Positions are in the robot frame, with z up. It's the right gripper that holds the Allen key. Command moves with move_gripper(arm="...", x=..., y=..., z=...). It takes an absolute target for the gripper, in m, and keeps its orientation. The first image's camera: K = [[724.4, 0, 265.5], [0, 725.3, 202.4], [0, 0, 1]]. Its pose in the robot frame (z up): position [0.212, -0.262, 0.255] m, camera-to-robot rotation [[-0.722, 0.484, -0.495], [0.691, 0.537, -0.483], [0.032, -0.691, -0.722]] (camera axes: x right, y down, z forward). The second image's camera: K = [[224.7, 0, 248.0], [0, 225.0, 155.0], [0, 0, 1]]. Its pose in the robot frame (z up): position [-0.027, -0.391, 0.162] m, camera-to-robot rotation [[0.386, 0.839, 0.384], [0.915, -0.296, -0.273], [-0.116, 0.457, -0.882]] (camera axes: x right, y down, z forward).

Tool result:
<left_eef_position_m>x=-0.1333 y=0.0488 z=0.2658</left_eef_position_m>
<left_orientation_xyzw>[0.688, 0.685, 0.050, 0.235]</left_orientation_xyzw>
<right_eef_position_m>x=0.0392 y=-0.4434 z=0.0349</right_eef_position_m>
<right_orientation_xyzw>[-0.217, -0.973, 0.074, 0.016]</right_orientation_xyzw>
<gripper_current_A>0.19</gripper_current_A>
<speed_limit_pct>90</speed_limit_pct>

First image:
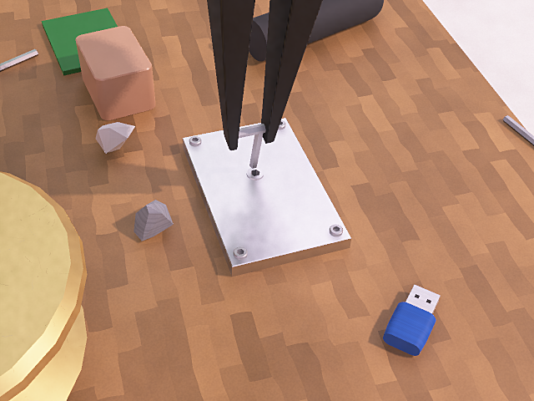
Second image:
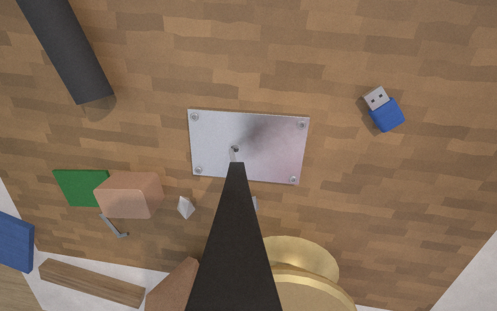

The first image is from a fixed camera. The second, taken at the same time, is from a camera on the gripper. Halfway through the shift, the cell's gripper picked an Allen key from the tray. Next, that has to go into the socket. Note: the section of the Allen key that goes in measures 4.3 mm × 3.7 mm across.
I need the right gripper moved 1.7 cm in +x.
move_gripper(arm="right", x=0.0562, y=-0.4434, z=0.0349)
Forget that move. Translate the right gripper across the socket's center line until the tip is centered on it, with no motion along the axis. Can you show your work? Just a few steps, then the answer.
Now at x=0.0392 y=-0.4434 z=0.0349
Move by x=0.0015 y=0.0031 z=0.0000
x: 0.0392 + 0.0015 = 0.0407
y: -0.4434 + 0.0031 = -0.4403
z: 0.0349 + 0.0000 = 0.0349
Answer: move_gripper(arm="right", x=0.0407, y=-0.4403, z=0.0349)
